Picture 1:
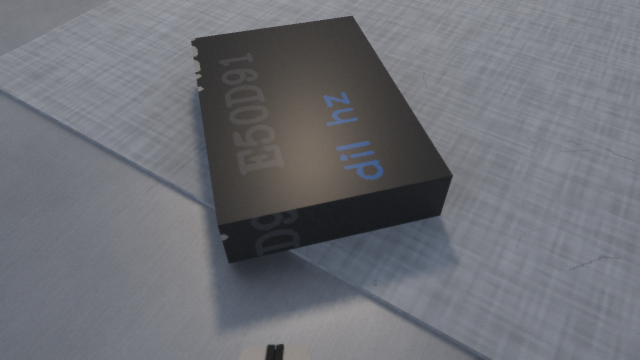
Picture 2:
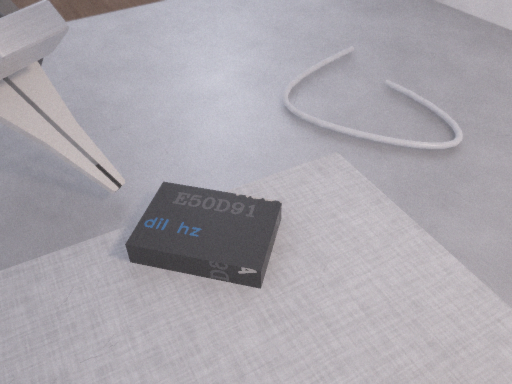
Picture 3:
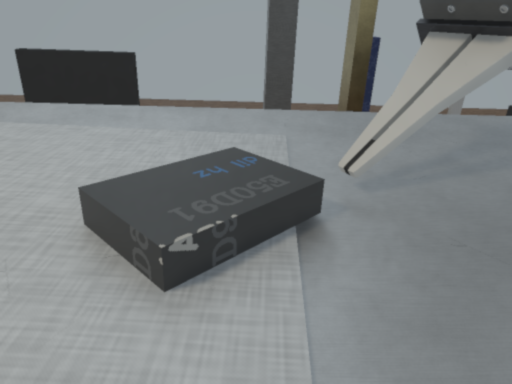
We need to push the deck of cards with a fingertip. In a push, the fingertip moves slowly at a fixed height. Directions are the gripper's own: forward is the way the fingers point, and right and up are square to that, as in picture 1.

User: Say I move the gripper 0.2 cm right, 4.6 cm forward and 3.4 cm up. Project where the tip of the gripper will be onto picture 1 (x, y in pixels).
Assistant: [289, 175]

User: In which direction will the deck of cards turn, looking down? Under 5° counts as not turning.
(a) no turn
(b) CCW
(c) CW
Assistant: a
